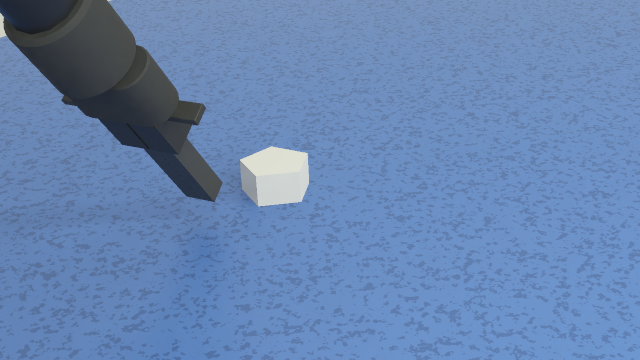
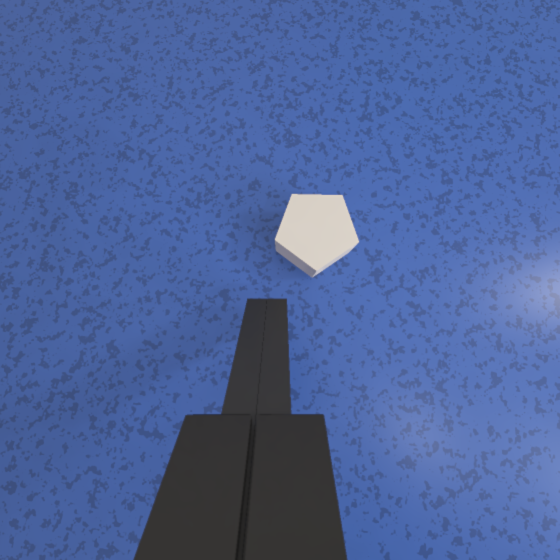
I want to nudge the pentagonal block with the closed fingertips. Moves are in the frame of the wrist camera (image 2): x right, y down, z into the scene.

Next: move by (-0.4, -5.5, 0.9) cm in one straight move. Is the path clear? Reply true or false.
false

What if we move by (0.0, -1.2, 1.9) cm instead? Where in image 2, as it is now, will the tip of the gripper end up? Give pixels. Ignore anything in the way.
(268, 289)

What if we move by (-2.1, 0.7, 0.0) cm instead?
(236, 320)

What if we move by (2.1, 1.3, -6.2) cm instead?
(310, 358)
